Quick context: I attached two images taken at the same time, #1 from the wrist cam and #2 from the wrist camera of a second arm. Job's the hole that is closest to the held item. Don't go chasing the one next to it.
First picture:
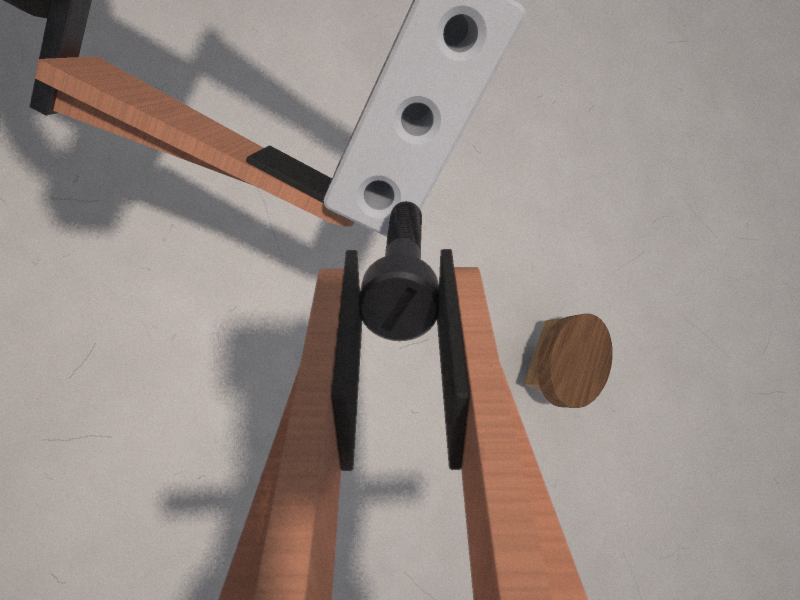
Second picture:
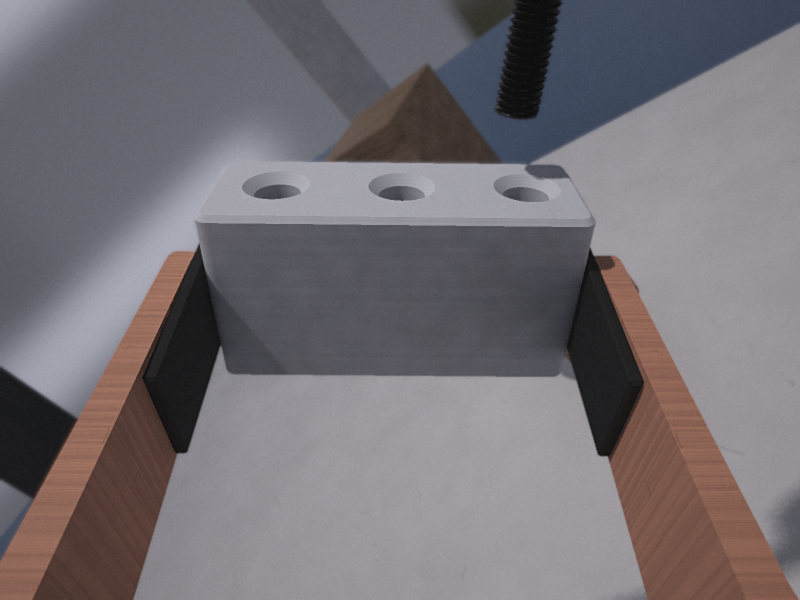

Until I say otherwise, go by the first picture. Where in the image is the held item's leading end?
(406, 215)
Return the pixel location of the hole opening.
(378, 197)
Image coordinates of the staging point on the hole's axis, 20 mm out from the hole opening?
(375, 223)
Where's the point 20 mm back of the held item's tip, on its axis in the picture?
(403, 250)
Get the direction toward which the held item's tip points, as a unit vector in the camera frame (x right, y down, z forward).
[0.04, -0.51, 0.86]
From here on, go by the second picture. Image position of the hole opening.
(526, 187)
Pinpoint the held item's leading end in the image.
(515, 113)
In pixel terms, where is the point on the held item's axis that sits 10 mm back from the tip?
(527, 53)
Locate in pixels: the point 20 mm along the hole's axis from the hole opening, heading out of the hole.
(544, 69)
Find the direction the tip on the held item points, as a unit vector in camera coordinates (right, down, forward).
[-0.08, 0.81, 0.58]
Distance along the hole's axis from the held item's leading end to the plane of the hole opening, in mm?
11.0 mm
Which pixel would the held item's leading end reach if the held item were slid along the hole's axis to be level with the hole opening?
(508, 171)
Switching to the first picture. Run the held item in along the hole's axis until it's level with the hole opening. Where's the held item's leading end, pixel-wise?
(406, 201)
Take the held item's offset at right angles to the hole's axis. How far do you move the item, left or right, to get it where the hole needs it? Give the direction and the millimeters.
7.3 mm left
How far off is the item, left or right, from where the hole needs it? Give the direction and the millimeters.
7.3 mm right
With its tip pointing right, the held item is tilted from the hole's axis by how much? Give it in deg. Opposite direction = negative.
2
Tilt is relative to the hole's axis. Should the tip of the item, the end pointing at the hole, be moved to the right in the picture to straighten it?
No
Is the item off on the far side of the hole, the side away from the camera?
Yes
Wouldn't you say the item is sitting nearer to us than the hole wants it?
No
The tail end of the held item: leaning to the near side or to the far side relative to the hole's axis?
Far side
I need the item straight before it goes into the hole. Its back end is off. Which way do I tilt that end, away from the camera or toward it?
Toward the camera.
